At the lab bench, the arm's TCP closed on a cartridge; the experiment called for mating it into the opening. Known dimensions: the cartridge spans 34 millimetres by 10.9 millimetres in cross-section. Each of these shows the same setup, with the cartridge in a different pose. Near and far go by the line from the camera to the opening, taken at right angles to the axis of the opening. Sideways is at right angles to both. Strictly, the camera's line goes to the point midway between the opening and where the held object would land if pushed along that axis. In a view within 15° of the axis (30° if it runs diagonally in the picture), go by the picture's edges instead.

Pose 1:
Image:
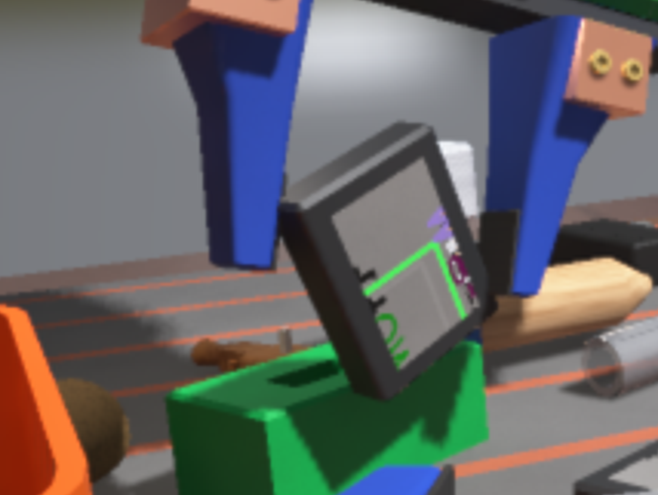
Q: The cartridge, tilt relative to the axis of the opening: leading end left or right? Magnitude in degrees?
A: right, 15°
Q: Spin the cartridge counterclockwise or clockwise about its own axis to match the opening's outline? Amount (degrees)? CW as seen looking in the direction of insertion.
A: counterclockwise, 2°
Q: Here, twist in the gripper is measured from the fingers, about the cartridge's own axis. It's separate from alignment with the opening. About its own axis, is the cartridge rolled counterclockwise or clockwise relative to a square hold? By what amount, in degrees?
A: counterclockwise, 22°
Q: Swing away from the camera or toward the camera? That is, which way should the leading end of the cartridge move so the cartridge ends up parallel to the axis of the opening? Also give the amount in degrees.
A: toward, 15°
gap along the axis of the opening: 6 mm

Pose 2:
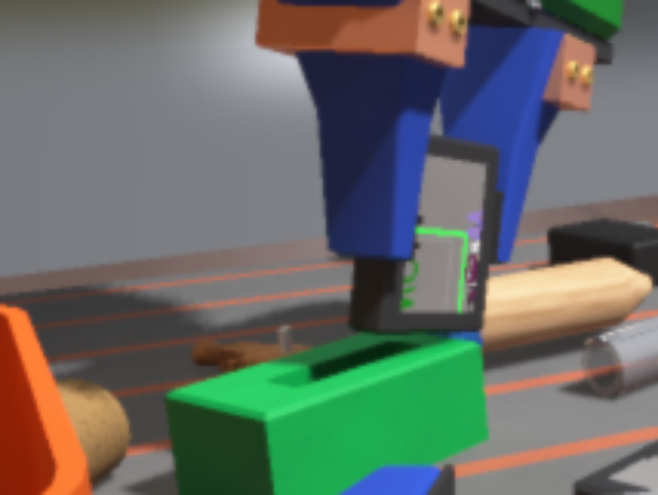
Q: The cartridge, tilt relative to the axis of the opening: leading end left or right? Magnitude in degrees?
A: left, 11°
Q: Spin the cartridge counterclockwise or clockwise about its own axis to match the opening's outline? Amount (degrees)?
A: clockwise, 4°
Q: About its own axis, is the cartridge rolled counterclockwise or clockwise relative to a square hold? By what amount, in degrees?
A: clockwise, 11°
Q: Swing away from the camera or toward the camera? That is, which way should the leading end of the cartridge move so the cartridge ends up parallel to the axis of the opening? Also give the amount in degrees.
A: away, 8°
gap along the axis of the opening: 4 mm

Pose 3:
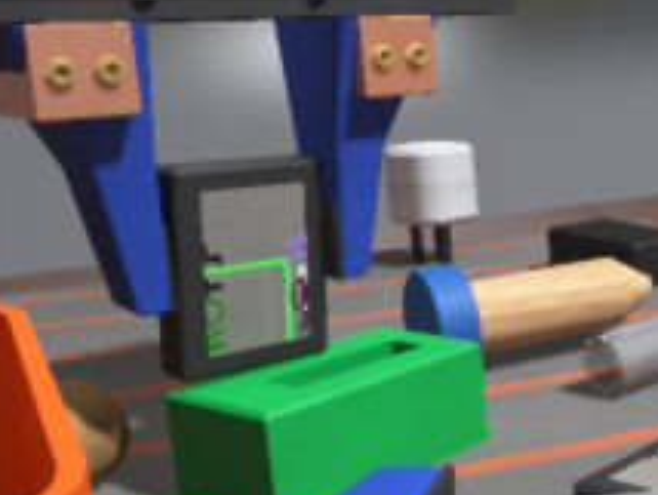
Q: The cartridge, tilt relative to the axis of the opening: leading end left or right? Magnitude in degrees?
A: left, 4°
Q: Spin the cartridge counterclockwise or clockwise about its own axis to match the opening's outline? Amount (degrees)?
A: counterclockwise, 5°
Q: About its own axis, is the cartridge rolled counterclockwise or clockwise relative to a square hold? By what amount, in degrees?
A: counterclockwise, 8°
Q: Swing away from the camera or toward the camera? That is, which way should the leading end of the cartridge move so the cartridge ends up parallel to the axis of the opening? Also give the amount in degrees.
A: toward, 2°
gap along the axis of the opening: 1 mm

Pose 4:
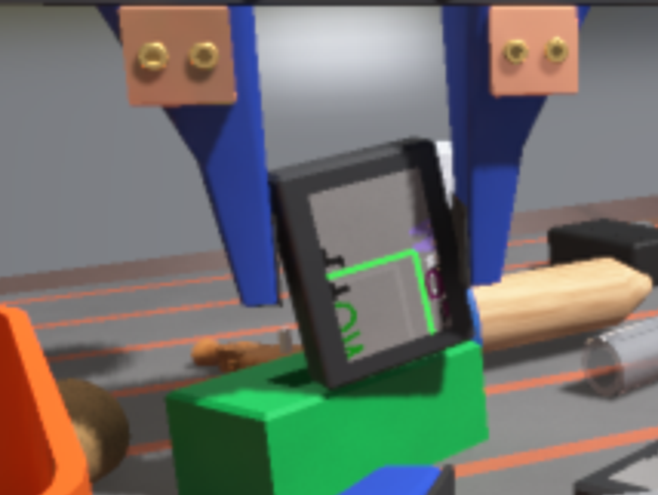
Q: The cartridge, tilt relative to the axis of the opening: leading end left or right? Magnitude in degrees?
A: right, 6°
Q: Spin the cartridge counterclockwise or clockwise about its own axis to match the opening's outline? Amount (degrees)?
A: counterclockwise, 18°
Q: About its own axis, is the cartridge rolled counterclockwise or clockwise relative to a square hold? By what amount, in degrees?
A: counterclockwise, 17°
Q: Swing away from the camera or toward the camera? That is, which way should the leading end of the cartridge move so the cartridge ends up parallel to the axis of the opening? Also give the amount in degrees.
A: toward, 3°
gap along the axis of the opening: 3 mm

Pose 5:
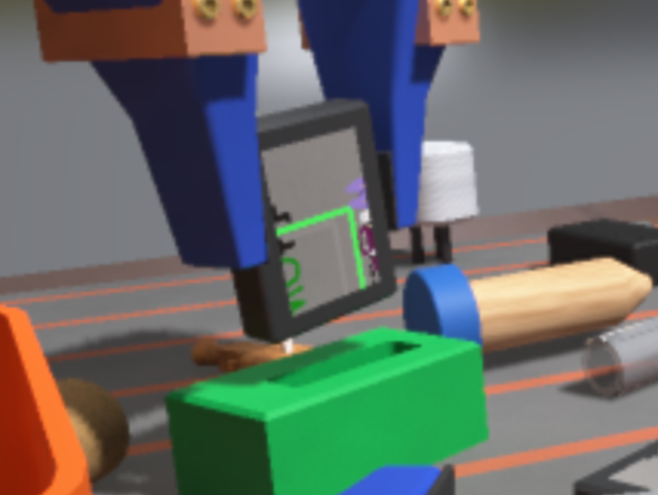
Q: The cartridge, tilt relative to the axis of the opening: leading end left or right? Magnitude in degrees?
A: right, 3°
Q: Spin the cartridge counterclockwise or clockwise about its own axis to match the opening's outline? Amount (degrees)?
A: 0°
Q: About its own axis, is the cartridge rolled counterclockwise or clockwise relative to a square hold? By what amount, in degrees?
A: clockwise, 8°
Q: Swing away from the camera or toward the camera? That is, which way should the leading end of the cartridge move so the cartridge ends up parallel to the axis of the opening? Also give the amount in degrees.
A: toward, 6°
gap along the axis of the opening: 11 mm

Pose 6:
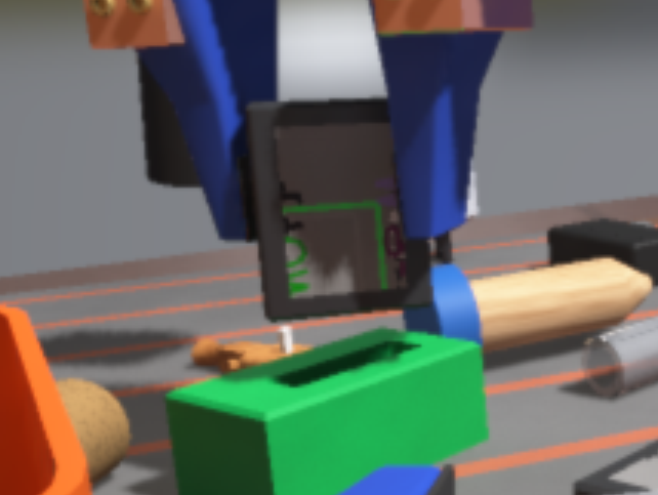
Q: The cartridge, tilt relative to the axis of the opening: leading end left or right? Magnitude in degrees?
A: left, 1°
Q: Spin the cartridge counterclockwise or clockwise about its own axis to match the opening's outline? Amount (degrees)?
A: counterclockwise, 38°
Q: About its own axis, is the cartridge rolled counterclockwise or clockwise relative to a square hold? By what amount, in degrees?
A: counterclockwise, 29°
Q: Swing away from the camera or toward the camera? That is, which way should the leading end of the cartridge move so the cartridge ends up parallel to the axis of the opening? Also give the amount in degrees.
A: away, 1°
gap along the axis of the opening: 13 mm

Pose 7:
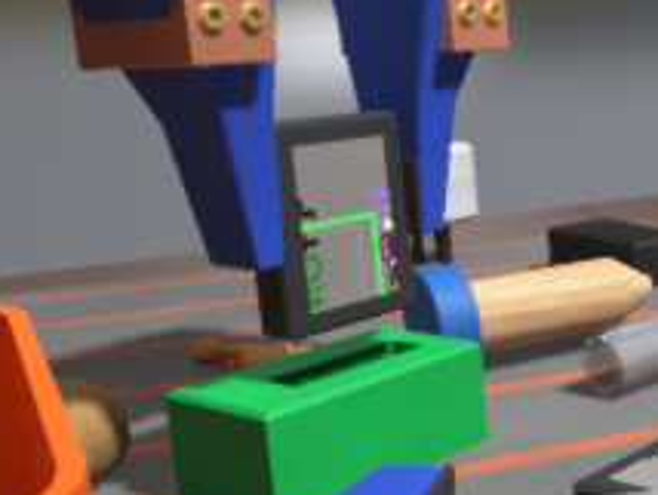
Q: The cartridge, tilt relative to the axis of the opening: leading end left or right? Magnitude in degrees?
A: 0°
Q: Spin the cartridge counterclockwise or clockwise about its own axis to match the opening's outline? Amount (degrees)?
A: 0°
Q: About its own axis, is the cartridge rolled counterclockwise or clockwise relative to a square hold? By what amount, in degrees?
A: 0°
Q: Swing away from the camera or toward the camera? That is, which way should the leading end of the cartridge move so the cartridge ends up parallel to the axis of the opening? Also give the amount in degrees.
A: 0°
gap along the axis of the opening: 9 mm

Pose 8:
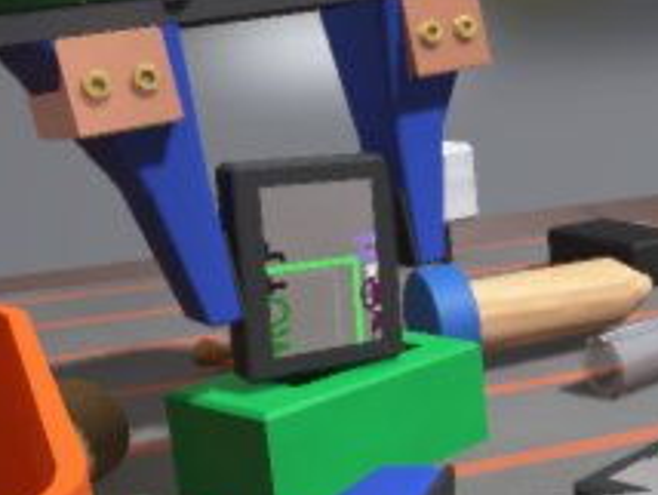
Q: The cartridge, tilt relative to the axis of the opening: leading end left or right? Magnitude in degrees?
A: left, 2°
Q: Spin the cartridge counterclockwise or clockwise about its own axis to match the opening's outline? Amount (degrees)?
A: counterclockwise, 16°
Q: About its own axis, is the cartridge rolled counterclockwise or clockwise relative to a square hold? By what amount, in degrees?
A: 0°
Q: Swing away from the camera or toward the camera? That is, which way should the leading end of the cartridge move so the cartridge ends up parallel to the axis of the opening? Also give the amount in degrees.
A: away, 1°
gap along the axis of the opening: 1 mm
